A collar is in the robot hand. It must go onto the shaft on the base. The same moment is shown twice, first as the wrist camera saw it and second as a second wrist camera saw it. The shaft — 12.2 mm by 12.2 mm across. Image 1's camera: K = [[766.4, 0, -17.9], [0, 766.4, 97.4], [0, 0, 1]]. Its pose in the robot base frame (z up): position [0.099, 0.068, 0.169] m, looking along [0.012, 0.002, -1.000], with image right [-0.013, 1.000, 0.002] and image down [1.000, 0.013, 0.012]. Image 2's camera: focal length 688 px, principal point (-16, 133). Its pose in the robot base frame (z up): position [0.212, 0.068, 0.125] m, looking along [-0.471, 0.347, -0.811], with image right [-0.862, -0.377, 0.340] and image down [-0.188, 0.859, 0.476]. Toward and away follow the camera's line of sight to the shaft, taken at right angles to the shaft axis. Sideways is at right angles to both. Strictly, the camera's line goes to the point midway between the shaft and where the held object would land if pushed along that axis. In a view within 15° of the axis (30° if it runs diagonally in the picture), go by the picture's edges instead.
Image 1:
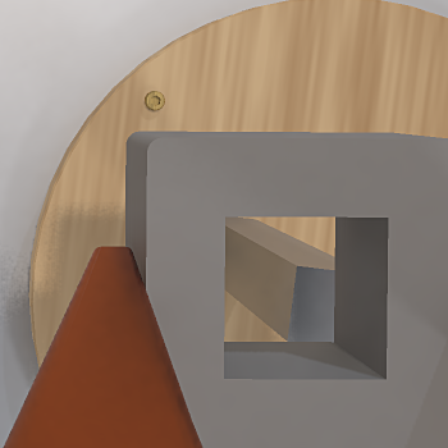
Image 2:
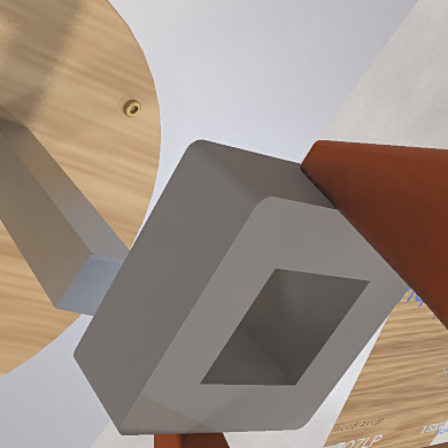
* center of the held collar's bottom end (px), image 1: (263, 271)
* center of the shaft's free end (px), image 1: (330, 308)
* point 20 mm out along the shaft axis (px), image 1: (398, 351)
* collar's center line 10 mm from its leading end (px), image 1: (292, 289)
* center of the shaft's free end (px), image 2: (99, 287)
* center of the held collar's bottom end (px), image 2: (223, 267)
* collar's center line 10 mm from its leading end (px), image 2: (265, 311)
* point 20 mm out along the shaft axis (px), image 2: (163, 374)
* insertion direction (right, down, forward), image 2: [-0.34, -0.48, 0.81]
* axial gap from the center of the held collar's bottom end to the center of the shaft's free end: 12.4 mm
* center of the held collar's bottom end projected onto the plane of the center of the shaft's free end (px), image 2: (178, 221)
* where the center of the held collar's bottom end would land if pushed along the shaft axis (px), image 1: (235, 252)

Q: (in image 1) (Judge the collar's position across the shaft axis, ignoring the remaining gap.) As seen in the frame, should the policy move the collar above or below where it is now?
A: Below

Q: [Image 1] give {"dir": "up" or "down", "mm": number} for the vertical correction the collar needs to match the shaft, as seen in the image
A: {"dir": "down", "mm": 8.9}

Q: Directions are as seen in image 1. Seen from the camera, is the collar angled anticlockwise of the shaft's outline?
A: Yes

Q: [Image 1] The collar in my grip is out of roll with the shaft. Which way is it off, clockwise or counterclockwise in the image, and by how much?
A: Counterclockwise, by 7°.

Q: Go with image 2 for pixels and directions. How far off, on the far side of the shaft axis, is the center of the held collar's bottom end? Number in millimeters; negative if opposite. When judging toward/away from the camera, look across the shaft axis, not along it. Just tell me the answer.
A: -0.3
